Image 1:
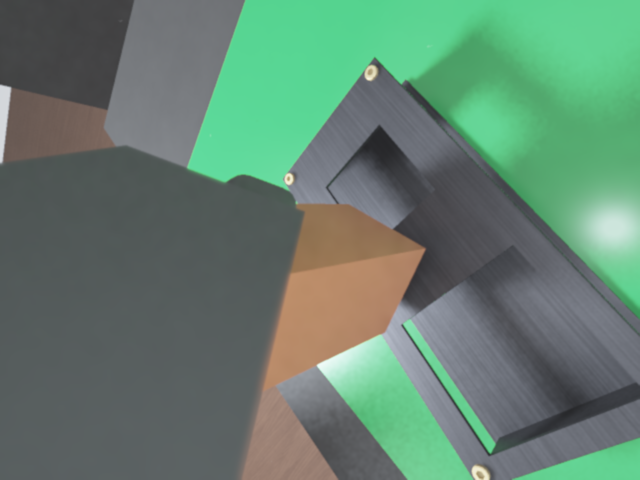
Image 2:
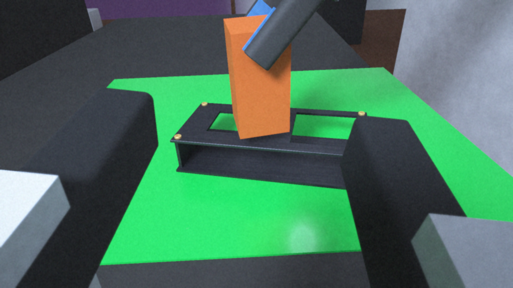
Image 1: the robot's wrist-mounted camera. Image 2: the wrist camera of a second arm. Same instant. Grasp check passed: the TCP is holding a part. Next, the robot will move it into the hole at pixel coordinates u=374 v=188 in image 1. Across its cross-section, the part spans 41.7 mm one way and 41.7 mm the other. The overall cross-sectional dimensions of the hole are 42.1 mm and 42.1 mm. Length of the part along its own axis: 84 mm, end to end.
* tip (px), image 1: [366, 266]
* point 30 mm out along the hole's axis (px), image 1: [336, 182]
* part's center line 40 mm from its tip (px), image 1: [302, 280]
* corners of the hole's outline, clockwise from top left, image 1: [379, 124], [435, 189], [369, 250], [325, 187]
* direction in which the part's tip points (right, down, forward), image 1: [0.67, -0.07, 0.74]
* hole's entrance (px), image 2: [234, 121]
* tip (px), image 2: [259, 122]
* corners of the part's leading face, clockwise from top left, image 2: [233, 114], [277, 108], [289, 131], [240, 139]
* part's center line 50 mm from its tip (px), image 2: [257, 68]
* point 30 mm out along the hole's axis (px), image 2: [231, 92]
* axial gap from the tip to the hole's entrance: 12.4 mm
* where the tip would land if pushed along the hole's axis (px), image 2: [260, 134]
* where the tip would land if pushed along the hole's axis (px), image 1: [380, 264]
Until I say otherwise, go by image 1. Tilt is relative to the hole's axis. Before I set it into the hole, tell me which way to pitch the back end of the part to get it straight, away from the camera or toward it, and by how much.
Toward the camera by 3°
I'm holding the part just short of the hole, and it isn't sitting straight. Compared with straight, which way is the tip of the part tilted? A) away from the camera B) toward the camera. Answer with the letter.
B
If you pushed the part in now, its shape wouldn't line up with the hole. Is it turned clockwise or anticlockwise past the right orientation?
It's turned anticlockwise past it.
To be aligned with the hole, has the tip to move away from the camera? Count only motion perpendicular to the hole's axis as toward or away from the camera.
yes
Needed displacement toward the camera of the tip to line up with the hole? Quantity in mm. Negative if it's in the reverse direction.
-4.0
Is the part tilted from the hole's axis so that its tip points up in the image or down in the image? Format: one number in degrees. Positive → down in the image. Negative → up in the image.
-2
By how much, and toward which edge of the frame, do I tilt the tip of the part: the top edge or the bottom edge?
2° toward the bottom edge
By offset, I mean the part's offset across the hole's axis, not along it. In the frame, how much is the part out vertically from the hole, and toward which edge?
35.8 mm, toward the bottom edge
